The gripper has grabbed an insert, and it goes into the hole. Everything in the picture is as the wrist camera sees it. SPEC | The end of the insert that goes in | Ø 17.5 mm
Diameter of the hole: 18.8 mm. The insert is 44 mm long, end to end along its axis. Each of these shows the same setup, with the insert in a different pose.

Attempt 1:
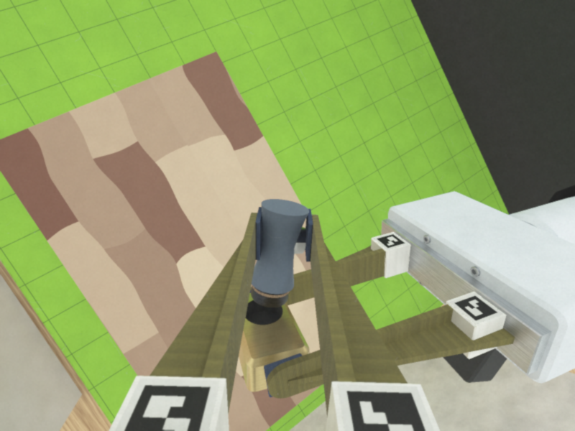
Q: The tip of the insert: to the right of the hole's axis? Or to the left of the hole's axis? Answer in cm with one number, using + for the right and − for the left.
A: 0.3
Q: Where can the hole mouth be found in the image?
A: (263, 310)

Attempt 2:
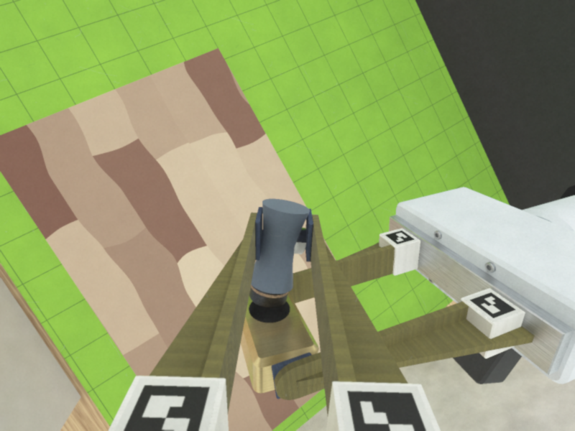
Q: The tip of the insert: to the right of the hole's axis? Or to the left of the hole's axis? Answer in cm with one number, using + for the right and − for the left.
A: -0.1
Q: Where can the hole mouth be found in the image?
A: (269, 308)

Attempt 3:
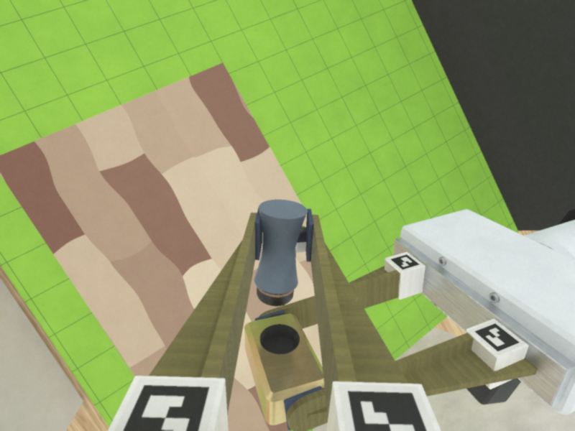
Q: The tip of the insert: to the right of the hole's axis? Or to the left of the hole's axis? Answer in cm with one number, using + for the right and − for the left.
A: -0.3
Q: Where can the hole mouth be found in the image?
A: (279, 338)

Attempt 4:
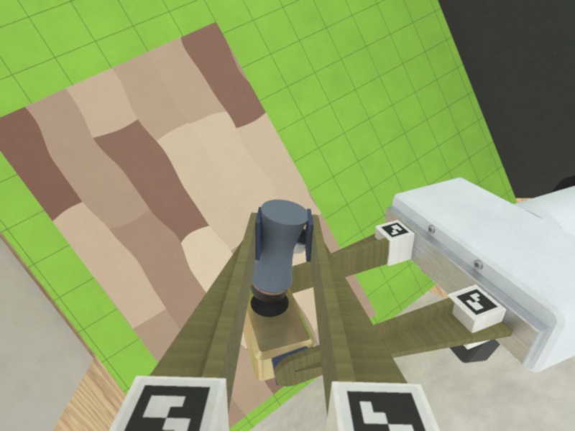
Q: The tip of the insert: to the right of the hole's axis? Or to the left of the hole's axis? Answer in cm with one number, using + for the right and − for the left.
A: -0.1
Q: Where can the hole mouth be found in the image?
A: (269, 302)

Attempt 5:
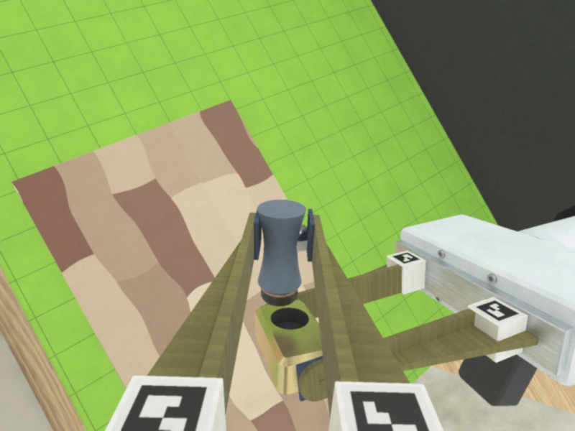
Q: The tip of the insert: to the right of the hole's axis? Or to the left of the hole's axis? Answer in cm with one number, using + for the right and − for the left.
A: -0.5
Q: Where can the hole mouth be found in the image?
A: (289, 318)

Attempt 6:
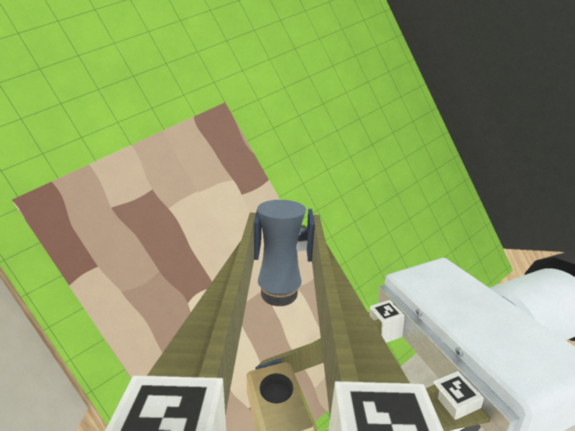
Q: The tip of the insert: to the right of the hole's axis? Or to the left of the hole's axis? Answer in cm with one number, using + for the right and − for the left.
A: 0.0
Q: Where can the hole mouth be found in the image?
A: (276, 387)

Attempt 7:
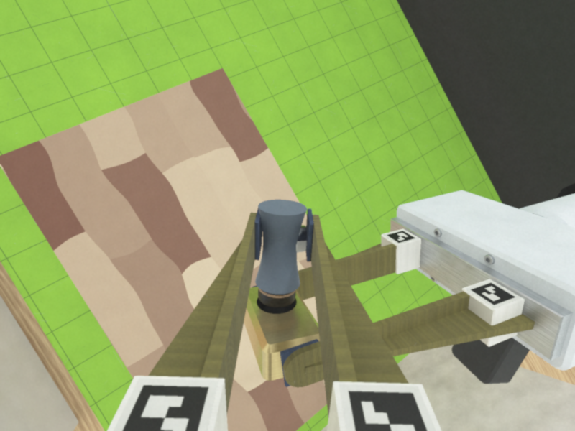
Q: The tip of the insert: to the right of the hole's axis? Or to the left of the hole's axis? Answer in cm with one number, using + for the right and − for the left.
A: 0.0
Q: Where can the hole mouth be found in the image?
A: (276, 301)

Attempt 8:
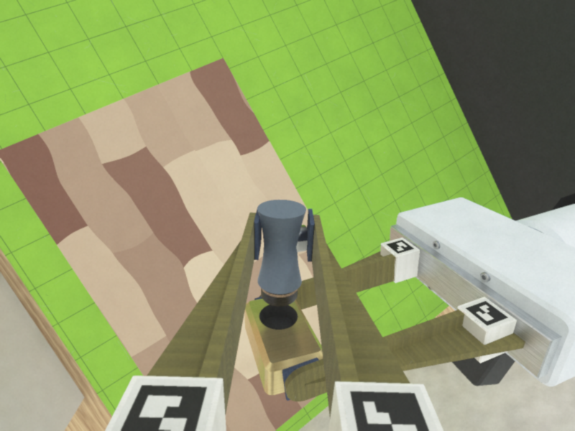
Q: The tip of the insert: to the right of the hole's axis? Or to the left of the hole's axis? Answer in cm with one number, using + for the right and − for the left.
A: 0.0
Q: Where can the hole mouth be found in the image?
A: (278, 315)
